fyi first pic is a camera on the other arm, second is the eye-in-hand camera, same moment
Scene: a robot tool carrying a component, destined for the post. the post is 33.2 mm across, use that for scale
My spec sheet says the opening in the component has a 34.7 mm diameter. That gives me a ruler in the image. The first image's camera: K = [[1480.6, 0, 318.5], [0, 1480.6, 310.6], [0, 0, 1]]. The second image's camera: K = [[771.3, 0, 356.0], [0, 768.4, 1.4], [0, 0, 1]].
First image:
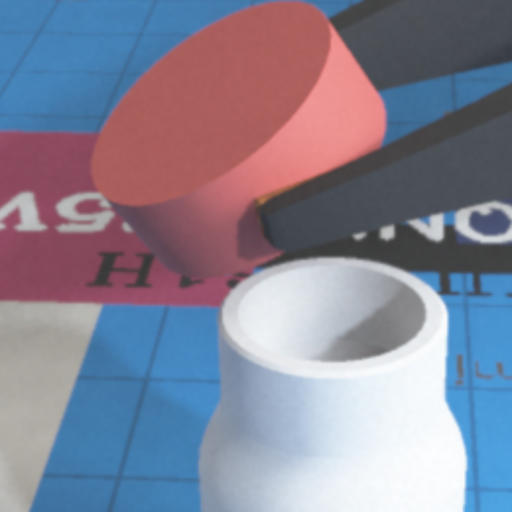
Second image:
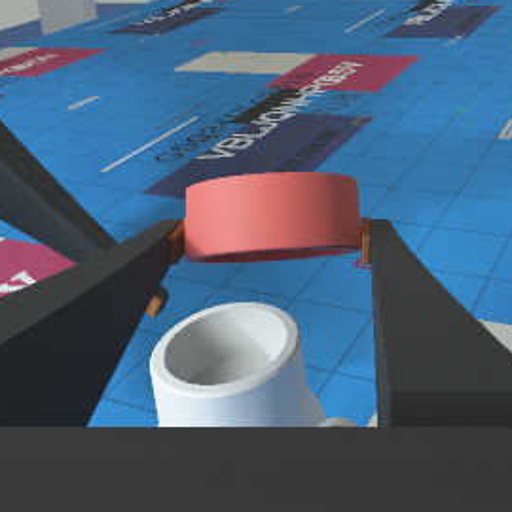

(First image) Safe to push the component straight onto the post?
No. Tilt the component's rear end 30° to the right and 12° further from the camera, pivoting on its leading end. Shift the component 9.3 mm to the right and 9.7 mm nearer to the camera. Then slide it straight on.
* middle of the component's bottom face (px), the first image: (266, 174)
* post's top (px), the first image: (332, 311)
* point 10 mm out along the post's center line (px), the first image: (332, 250)
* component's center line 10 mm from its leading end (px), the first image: (228, 125)
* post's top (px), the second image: (226, 343)
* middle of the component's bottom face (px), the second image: (274, 255)
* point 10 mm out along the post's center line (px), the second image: (220, 303)
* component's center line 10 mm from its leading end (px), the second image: (273, 210)
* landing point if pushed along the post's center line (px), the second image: (283, 324)
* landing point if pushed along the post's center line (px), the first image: (268, 278)
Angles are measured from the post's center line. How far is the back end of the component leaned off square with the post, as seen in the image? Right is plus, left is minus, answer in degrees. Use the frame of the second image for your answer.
7°
